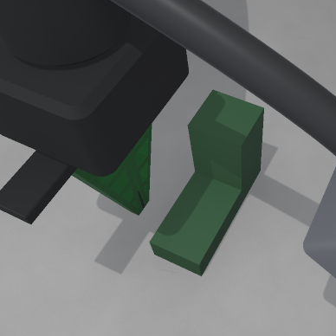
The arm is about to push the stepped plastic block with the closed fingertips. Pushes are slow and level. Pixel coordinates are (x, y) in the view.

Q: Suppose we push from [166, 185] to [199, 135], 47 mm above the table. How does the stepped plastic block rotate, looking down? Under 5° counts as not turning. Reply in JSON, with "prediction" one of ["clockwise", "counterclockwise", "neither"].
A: {"prediction": "clockwise"}
